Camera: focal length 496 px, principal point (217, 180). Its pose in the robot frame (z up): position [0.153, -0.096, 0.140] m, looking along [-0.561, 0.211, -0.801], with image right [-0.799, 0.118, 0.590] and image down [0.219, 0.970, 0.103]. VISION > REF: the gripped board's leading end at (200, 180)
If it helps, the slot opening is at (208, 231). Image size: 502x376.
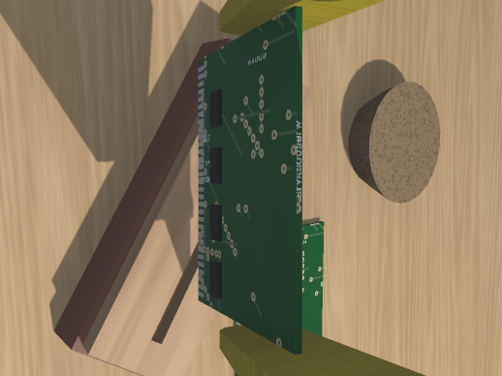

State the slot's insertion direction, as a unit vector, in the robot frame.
[-0.17, 0.14, -0.98]
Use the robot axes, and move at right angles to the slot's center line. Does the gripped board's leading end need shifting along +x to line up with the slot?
no
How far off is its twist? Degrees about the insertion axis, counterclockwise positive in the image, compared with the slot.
+28
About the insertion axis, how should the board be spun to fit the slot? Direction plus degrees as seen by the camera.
CW 28°
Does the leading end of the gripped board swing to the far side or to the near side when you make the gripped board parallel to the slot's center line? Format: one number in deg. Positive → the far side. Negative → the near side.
0
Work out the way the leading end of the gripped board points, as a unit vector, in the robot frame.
[-0.17, 0.14, -0.98]
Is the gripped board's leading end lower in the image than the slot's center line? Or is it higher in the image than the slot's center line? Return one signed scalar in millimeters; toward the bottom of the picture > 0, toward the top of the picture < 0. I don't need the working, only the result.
-13.8
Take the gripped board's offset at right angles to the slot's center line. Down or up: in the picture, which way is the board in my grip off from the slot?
up
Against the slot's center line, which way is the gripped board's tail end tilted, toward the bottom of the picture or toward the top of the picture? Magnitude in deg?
0°
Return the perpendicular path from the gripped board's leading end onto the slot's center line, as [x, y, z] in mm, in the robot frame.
[-1.5, 15.1, 2.4]
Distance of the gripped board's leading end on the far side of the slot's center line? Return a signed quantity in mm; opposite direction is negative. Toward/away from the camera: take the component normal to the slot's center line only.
-6.7
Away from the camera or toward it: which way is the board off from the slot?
toward
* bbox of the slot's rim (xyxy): [151, 127, 260, 344]
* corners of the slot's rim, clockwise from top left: (251, 127), (260, 133), (161, 344), (151, 340)
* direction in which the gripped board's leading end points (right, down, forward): [-0.42, 0.00, 0.91]
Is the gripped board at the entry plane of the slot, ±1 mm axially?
no
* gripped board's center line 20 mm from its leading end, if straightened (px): (234, 180)
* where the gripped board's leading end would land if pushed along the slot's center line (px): (192, 180)
